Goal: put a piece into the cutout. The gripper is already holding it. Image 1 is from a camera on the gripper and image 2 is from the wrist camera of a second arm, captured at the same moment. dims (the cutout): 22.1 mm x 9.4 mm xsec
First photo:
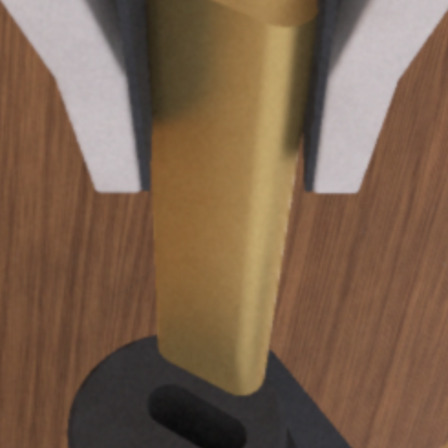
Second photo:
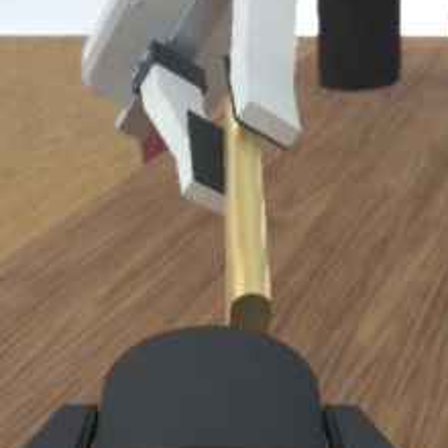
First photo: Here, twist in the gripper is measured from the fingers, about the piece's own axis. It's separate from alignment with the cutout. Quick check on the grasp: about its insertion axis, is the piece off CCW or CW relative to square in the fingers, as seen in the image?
CW

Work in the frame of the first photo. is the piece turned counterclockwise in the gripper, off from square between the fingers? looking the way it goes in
no

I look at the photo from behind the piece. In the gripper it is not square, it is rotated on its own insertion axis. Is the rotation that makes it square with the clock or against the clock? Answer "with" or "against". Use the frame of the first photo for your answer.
against

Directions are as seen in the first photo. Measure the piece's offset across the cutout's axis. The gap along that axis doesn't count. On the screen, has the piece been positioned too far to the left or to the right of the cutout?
It has been positioned too far to the right.

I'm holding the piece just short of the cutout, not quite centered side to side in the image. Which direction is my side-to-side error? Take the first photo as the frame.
Rightward.

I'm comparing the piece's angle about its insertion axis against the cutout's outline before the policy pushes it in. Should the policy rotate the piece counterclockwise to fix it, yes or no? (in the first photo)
No.

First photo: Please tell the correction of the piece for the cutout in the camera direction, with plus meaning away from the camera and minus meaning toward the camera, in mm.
-4.9 mm

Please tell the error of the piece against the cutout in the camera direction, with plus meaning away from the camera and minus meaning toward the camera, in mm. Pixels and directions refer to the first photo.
+4.9 mm

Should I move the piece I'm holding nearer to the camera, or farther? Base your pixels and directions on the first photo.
I should move it nearer.
